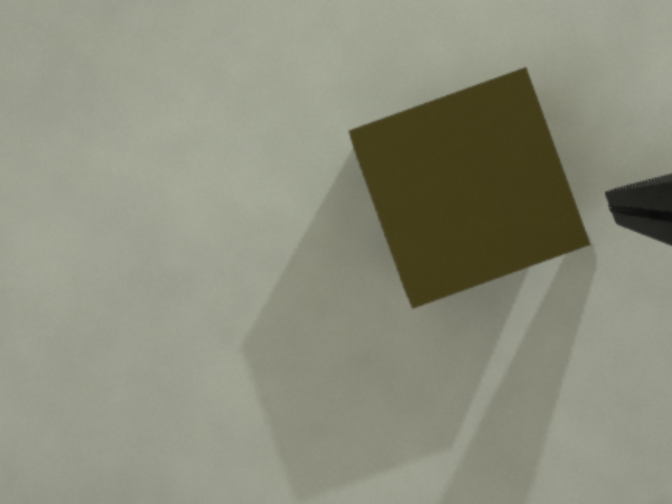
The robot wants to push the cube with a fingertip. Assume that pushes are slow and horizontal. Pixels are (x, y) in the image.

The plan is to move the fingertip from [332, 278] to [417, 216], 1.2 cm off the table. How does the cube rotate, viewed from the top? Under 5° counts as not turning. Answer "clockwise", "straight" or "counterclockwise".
straight
